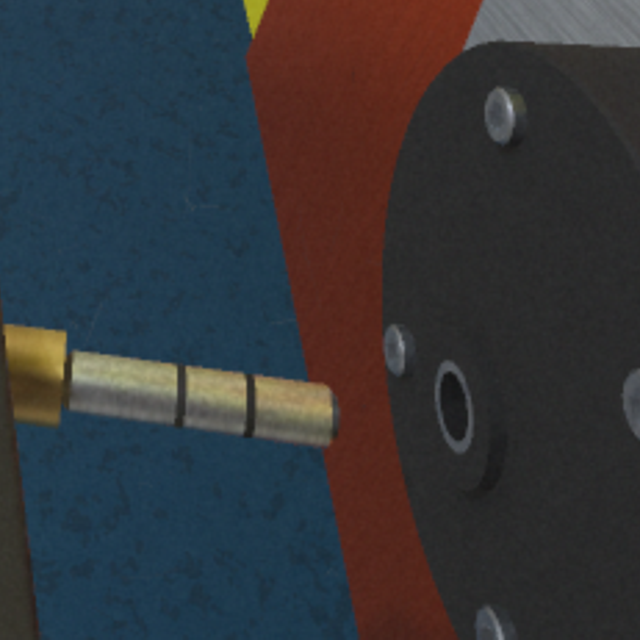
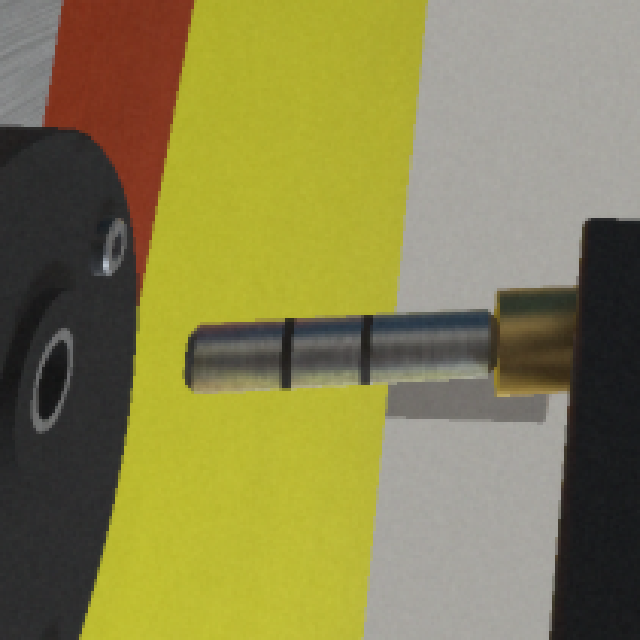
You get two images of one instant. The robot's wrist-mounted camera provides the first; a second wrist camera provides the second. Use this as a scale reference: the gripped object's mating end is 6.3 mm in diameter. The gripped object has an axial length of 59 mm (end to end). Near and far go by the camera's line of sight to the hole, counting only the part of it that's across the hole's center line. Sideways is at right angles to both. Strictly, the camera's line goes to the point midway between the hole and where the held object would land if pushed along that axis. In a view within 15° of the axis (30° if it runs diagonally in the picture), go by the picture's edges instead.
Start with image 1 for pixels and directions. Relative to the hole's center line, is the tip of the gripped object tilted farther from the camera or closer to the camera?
closer
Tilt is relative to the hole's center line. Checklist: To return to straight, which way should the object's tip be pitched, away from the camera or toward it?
The tip should be pitched 7° away from the camera.
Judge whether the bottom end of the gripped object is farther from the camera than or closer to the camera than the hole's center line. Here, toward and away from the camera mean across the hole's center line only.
farther
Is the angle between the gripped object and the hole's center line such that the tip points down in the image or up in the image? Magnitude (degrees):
down, 5°
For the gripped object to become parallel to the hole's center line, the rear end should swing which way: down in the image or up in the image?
down
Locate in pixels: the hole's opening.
[453, 406]
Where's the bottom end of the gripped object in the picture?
[334, 417]
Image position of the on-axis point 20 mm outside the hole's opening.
[273, 399]
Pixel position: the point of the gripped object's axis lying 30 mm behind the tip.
[62, 379]
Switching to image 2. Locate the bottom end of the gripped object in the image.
[188, 359]
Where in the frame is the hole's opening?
[52, 379]
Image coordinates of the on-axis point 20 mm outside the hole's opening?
[260, 386]
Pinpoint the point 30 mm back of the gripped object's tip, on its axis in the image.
[497, 342]
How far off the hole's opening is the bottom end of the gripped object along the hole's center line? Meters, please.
0.013 m
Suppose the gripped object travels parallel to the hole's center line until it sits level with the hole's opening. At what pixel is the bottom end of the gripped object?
[55, 354]
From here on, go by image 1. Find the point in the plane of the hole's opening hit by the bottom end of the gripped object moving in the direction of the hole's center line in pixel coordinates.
[448, 421]
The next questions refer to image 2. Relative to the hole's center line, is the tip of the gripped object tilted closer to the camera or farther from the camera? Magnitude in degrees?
closer, 7°
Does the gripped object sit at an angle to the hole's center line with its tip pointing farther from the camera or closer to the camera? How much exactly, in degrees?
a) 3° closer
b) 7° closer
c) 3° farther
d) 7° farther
b
